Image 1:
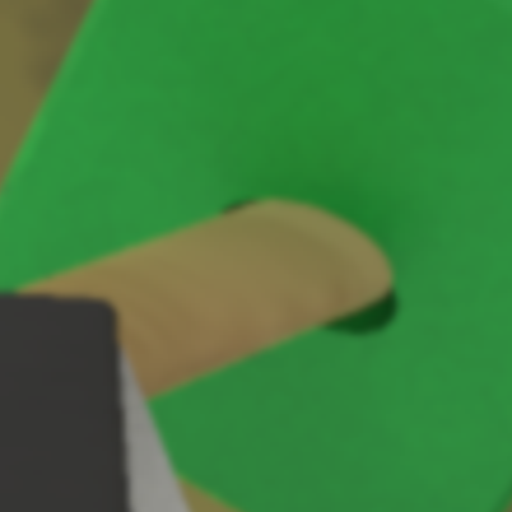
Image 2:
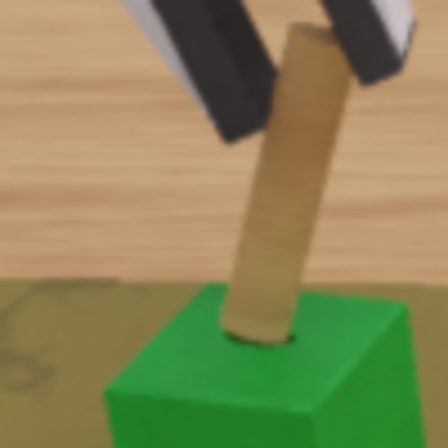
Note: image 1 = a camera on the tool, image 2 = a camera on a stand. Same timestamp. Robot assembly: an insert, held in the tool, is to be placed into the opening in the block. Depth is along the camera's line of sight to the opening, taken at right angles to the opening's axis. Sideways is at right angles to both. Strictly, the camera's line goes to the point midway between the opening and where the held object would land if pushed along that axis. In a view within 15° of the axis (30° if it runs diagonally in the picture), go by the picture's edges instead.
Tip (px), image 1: (311, 252)
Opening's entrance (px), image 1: (305, 268)
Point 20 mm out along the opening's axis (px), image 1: (206, 435)
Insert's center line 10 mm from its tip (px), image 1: (202, 295)
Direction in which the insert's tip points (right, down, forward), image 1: [0.63, -0.31, 0.71]
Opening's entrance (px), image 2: (259, 336)
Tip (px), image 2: (253, 331)
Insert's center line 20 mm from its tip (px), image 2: (282, 211)
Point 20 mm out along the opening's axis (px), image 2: (239, 207)
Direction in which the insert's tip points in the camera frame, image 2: [-0.29, 0.71, 0.64]
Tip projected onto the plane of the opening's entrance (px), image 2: (255, 342)
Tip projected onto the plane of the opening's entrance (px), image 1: (319, 238)
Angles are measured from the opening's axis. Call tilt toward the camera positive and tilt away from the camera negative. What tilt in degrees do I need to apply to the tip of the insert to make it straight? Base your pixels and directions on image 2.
+9°
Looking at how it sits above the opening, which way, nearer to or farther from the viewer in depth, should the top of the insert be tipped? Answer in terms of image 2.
Away from the viewer
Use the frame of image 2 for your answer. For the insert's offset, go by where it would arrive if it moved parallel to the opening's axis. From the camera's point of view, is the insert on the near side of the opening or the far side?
The near side.
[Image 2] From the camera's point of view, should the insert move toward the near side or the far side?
Toward the far side.
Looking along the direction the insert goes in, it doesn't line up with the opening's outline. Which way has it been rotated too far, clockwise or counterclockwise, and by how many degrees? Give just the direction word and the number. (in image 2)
counterclockwise 20
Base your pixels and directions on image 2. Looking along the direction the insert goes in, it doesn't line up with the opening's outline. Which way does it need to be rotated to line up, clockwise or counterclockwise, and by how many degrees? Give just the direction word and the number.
clockwise 20
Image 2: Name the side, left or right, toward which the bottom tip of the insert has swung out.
left
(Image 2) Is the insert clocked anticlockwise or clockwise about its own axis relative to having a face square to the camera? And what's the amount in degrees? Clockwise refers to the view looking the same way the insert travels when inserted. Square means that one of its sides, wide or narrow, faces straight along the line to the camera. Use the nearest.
Unclear from this view: somewhere between 21° clockwise and 10° anticlockwise. I'd look again from closer, or from another side.
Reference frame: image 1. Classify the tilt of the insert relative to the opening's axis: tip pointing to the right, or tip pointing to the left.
Right
